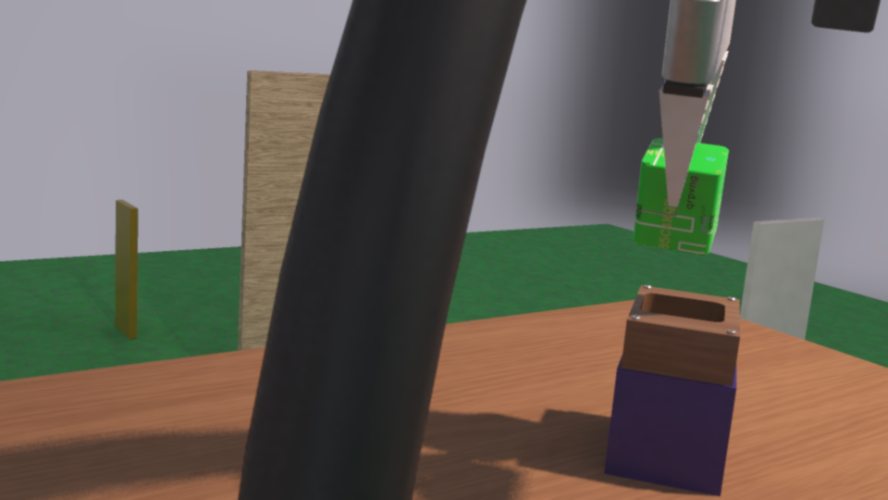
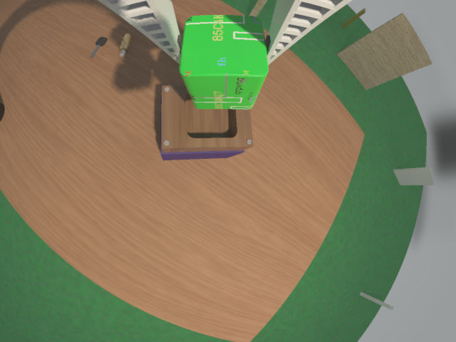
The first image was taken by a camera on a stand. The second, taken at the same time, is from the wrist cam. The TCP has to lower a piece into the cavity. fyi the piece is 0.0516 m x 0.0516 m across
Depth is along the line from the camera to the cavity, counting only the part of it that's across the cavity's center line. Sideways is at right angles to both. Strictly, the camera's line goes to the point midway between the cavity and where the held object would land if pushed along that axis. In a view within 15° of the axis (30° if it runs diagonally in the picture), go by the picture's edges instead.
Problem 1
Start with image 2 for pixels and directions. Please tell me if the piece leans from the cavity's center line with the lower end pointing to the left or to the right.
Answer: right

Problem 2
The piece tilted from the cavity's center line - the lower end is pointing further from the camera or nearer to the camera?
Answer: further

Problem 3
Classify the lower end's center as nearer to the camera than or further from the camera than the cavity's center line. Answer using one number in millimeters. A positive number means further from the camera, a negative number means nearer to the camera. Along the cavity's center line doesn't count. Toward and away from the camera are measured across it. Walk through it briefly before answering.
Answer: Image 2: lower end at [223, 82], cavity at [211, 113]
Image 1: lower end at [675, 234], cavity at [683, 307]
Let g be the gap along the axis, d the offset away from image 2's camera, and s the offset to the right in image 2
s ≈ -6.6 mm
In image 2 it looks 28.8 mm out along the axis: 0.39 g + 0.92 d + 0.04 s = 28.8
In image 1 it looks 49.3 mm out along the axis: 0.97 g + 0.14 d + 0.2 s = 49.3
Solving: g = 50.7 mm, d = 10.1 mm
Answer: 10.1

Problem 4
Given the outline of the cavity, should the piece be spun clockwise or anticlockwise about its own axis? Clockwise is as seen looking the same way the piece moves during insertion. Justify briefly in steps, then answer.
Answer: Across its lower end, its midline runs from [195, 83] to [251, 83]
Matched to the cavity, that would run from [195, 84] to [251, 81]
So it's rolled about 4° clockwise
Answer: anticlockwise

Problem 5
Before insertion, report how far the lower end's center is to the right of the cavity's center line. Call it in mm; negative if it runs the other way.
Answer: -6.6

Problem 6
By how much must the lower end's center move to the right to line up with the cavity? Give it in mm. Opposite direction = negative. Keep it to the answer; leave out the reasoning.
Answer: 6.6
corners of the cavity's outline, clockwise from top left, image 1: [645, 291], [725, 303], [724, 323], [638, 310]
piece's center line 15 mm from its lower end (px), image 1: [677, 214]
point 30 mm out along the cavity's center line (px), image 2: [218, 103]
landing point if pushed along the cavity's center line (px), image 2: [211, 103]
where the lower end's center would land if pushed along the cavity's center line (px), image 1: [666, 304]
